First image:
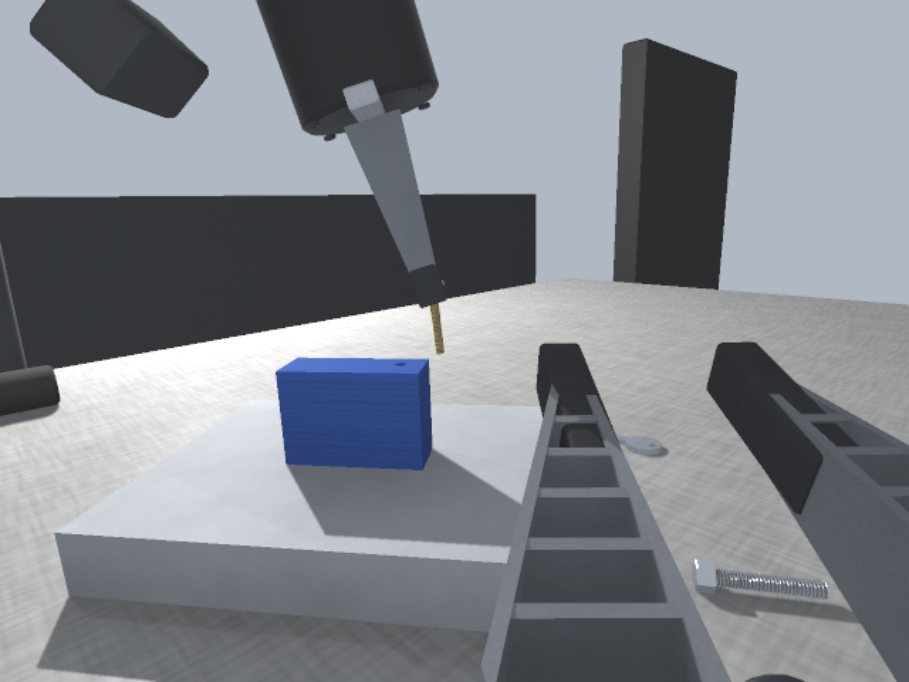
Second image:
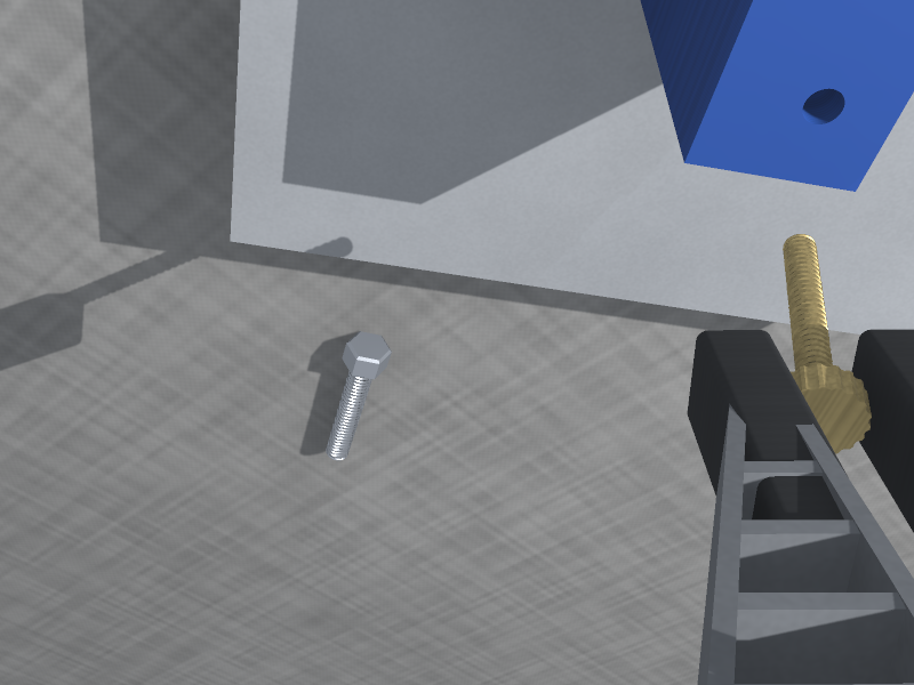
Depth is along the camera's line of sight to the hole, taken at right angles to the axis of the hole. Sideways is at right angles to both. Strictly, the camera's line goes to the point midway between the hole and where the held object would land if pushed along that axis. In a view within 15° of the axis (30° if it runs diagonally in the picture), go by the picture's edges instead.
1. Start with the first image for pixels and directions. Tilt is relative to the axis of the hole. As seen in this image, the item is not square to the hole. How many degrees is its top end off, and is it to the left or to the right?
5 degrees, to the left
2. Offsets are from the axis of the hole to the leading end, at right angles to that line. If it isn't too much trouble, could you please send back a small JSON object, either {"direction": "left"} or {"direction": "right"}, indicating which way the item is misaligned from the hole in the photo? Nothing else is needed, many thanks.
{"direction": "right"}
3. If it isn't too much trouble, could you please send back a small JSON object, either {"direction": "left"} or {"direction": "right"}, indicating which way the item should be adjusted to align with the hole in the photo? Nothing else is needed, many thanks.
{"direction": "left"}
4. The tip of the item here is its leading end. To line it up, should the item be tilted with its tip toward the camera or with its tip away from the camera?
Tilt it 10° with its tip toward the camera.
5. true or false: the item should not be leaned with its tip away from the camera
true
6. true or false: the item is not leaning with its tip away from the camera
false
